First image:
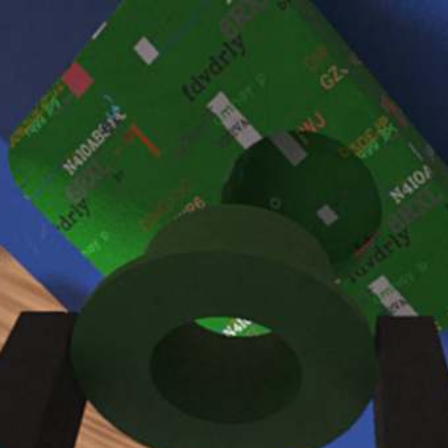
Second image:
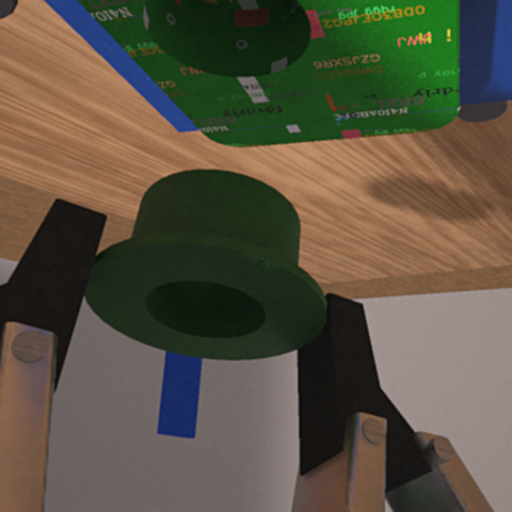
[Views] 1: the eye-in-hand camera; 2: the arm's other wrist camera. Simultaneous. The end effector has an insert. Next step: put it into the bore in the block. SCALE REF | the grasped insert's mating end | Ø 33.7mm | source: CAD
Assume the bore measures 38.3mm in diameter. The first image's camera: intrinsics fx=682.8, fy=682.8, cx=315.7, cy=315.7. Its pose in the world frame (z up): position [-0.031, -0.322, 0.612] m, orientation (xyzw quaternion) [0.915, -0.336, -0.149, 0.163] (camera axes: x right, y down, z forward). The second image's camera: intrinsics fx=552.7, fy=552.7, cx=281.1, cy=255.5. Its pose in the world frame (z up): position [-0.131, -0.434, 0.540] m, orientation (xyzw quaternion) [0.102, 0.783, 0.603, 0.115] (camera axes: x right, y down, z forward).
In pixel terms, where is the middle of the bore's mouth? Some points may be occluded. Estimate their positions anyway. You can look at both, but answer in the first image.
[299, 213]
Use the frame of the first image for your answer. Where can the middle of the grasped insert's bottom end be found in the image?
[238, 287]
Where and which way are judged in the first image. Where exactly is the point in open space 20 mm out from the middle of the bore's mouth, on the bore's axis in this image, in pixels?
[282, 239]
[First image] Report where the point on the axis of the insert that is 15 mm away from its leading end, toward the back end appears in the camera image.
[229, 347]
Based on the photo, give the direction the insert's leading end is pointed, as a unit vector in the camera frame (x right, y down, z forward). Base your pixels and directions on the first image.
[0.00, -0.66, 0.76]
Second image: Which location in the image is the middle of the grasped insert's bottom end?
[220, 223]
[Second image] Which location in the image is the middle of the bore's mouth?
[228, 30]
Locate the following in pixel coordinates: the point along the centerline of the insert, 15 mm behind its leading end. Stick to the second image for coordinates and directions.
[210, 285]
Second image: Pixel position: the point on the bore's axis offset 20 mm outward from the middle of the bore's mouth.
[220, 109]
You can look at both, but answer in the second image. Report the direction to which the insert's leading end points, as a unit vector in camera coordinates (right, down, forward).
[0.07, -0.83, 0.55]
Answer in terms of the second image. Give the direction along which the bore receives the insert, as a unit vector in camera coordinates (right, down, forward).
[0.06, -0.97, 0.25]
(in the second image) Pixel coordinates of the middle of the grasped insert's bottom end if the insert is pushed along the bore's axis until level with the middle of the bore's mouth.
[237, 32]
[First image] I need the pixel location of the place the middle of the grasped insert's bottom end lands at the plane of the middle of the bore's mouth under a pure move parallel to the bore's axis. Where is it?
[290, 216]
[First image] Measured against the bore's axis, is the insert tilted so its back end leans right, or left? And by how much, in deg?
9° right
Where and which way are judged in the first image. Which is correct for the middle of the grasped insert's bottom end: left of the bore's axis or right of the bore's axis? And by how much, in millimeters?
2 mm left
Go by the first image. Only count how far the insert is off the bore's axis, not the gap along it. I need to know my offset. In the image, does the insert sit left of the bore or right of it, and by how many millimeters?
Left of it, 2 mm
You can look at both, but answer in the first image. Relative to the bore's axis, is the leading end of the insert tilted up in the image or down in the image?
up
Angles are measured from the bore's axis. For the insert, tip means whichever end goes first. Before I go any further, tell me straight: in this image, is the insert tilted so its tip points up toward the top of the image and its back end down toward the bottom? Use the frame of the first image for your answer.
Yes
